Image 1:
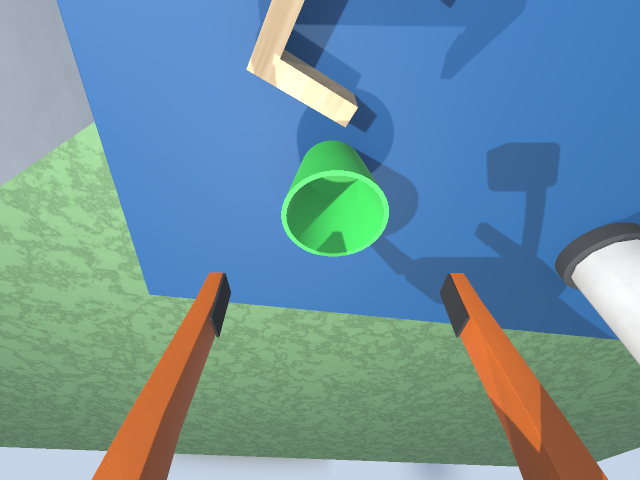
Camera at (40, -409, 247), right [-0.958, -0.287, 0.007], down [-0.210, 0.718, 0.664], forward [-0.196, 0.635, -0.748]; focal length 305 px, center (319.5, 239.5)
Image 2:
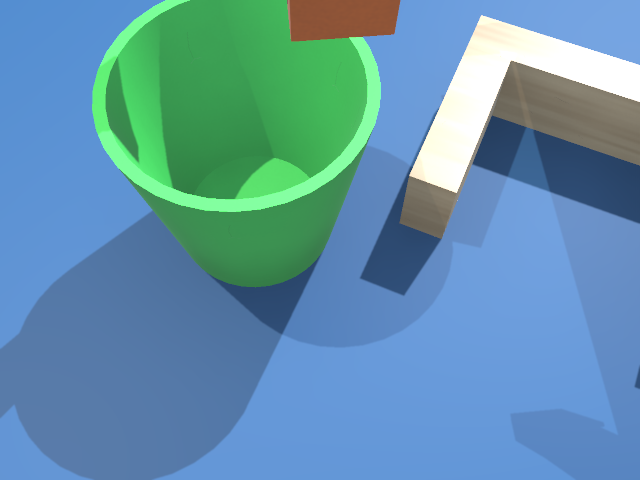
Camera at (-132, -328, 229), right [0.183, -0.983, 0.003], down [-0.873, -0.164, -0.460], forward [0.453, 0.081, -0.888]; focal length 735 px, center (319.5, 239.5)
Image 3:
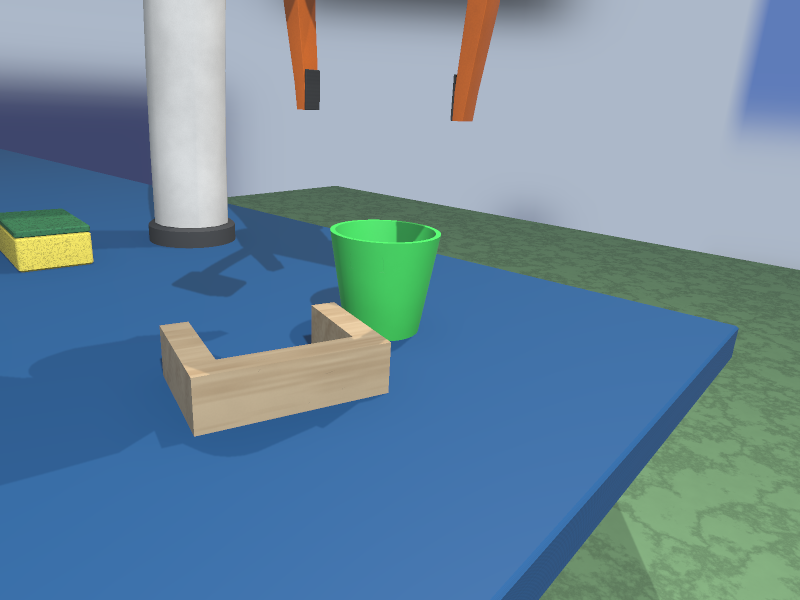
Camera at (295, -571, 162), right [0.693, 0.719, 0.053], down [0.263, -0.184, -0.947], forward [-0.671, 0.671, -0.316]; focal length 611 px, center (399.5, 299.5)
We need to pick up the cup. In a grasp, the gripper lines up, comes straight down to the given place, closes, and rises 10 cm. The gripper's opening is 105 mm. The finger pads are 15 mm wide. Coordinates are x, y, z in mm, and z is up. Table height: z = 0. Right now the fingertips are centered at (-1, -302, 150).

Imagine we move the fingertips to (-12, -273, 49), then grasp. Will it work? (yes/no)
yes

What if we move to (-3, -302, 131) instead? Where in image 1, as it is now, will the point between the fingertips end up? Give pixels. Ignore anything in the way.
(336, 256)

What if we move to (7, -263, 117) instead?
(303, 279)

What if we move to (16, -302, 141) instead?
(302, 262)

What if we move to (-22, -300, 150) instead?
(374, 292)
